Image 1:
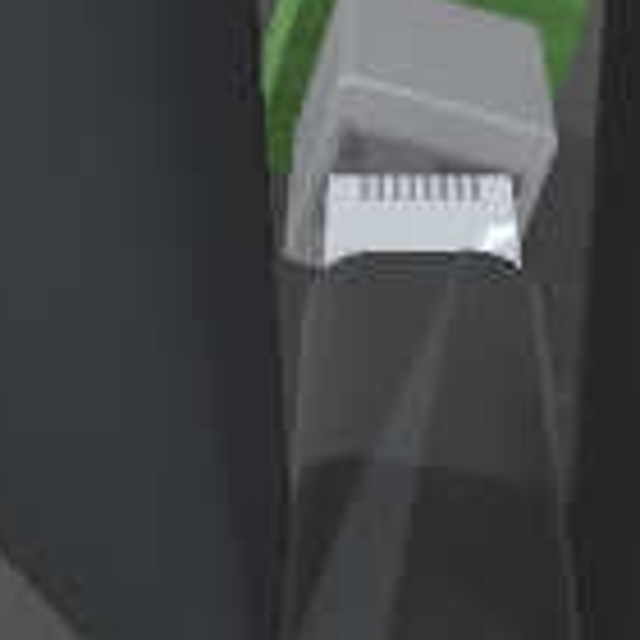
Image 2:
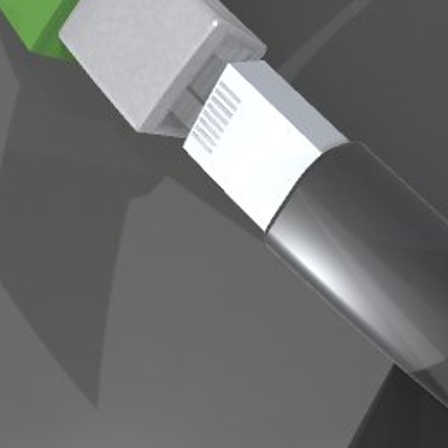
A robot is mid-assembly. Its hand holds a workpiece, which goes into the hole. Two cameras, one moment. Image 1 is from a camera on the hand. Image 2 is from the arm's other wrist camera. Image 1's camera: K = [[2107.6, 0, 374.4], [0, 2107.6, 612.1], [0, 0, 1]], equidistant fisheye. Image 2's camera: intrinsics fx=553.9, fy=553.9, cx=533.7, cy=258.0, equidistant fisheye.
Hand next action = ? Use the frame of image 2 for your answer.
Twist the workpiece 17° clockwise, as seen from its tail end. Then guide it straight in.
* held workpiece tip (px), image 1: [419, 219]
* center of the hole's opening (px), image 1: [419, 199]
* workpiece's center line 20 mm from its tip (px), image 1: [423, 381]
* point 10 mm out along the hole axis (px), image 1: [421, 272]
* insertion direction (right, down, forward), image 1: [0.01, -0.62, 0.79]
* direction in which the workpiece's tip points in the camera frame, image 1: [0.01, -0.62, 0.79]
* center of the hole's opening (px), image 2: [206, 86]
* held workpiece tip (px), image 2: [221, 101]
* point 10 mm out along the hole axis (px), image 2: [261, 141]
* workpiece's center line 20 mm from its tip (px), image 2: [342, 219]
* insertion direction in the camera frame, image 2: [-0.73, -0.67, -0.15]
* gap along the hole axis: 2.9 mm
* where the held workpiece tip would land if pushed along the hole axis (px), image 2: [206, 86]
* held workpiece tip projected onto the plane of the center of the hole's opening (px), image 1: [419, 199]

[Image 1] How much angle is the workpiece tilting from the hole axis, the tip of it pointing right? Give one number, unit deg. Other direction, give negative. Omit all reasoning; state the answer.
0
